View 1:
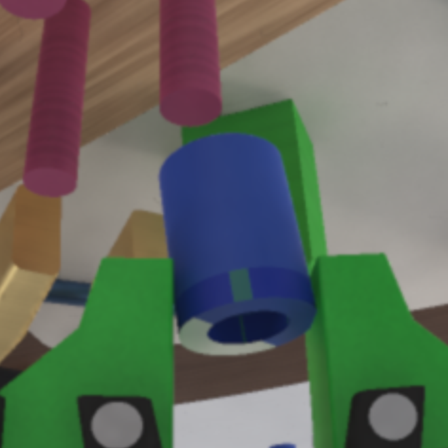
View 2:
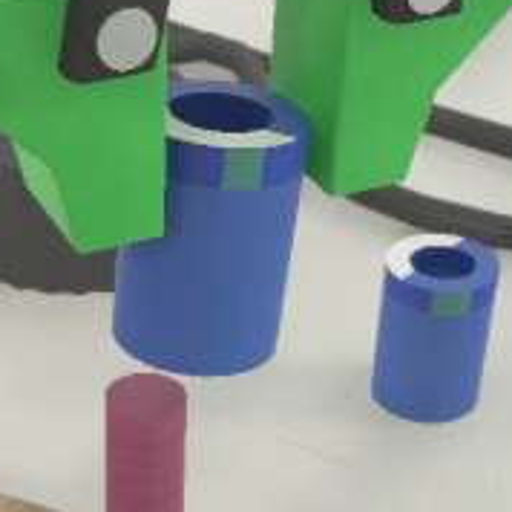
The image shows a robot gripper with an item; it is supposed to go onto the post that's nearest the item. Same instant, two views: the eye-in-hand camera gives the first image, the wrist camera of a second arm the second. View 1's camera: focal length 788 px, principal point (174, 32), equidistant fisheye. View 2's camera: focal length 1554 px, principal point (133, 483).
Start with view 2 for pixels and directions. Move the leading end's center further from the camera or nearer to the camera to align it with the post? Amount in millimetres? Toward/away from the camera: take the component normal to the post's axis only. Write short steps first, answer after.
View 2: leading end at (193, 336), post at (145, 396)
View 1: leading end at (220, 169), post at (190, 108)
Let g be the gap along the axis, d the offset away from view 2's camera, and s the offset to the right in view 2
s ≈ 4.3 mm
In view 2 it looks 5.3 mm out along the axis: 0.82 g + 0.57 d - 0.01 s = 5.3
In view 1 it looks 7.6 mm out along the axis: 0.79 g - 0.55 d + 0.28 s = 7.6
Solving: g = 7.3 mm, d = -1.1 mm
Answer: 1.1 mm further
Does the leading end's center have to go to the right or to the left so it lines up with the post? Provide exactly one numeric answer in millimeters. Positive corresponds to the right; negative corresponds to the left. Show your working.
Leading end at (193, 336), post at (145, 396)
Gap along the axis ≈ 7.3 mm
Pushed straight on, it lands at (191, 403)
Its miss has a component of 46.3 px to the right
Scale that way ≈ 10.73 px/mm
Offset = 46.3 / 10.73 = 4.3 mm
Answer: -4.3
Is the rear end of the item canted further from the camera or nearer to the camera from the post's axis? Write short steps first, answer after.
If it were straight, the item would be seen about 57° from end-on
It's seen about 61° from end-on
Its rear end leans 61 - 57 = 4° further from the camera, so its leading end points nearer to the camera
Answer: Further
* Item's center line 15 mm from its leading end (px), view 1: (239, 279)
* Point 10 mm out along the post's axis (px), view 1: (192, 176)
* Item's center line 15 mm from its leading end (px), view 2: (212, 180)
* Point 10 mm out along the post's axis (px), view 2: (146, 303)
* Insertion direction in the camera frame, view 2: [0.00, 0.79, 0.62]
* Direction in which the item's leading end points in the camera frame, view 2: [-0.08, 0.82, 0.56]
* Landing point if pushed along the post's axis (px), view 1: (217, 121)
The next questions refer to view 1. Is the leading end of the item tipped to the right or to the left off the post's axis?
Left
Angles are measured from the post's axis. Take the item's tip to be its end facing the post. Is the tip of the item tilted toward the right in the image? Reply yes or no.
no
